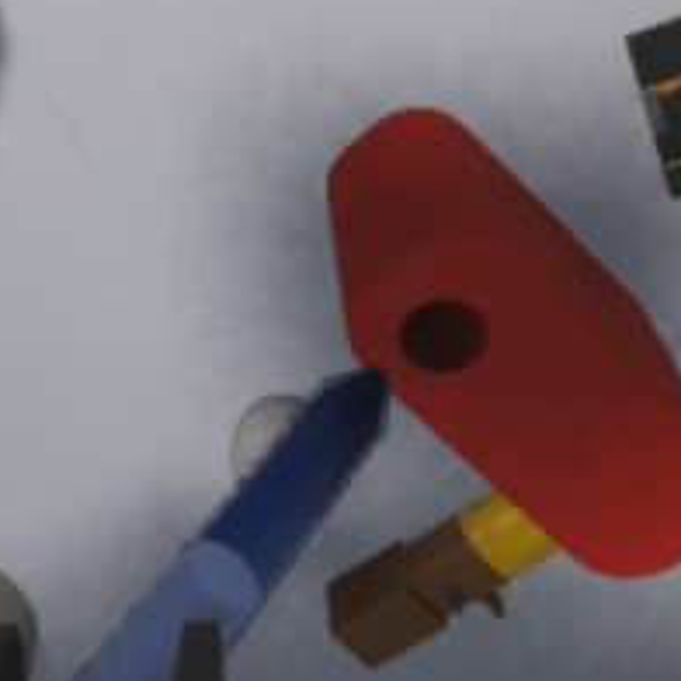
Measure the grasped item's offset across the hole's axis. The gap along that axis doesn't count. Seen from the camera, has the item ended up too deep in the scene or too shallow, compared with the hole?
Too deep
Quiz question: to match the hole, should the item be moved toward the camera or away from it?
Toward it
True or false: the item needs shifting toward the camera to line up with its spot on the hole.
True
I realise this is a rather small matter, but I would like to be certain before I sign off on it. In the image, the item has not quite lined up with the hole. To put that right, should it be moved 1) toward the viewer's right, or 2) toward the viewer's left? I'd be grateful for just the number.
1
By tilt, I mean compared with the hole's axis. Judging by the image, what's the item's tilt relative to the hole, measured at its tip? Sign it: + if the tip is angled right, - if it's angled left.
29°
